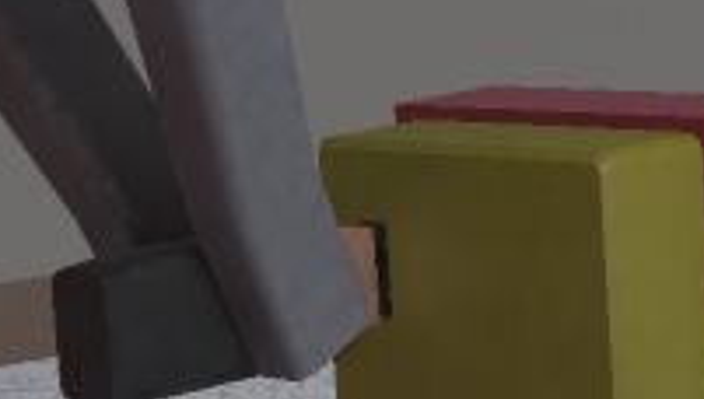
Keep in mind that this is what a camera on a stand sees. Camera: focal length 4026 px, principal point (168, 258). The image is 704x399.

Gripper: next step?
It's lined up and straight, so push it straight in.

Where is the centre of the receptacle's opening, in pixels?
(375, 271)

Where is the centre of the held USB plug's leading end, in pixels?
(364, 275)

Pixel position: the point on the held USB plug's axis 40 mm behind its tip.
(120, 330)

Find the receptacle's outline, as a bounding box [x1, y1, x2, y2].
[357, 220, 392, 323]

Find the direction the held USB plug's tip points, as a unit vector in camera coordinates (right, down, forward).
[0.74, -0.16, 0.65]

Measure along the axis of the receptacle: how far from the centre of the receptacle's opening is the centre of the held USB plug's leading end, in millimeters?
1.8 mm

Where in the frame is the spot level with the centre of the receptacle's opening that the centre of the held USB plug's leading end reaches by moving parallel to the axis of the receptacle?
(375, 273)

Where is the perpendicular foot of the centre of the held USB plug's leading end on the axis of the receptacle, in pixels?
(364, 273)
